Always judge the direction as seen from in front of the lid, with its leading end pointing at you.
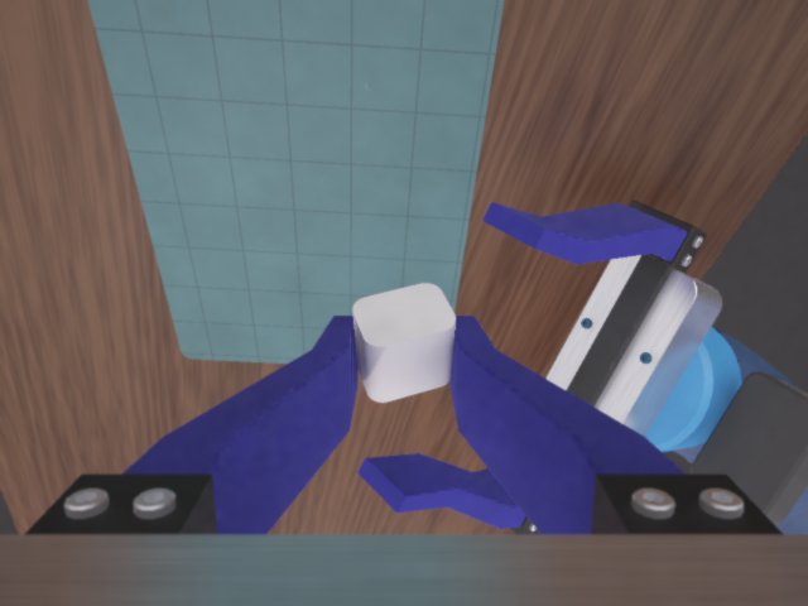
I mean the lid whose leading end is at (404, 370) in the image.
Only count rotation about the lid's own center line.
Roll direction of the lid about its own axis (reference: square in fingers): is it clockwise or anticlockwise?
clockwise
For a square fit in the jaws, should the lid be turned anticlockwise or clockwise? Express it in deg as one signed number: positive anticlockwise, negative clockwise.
19.2
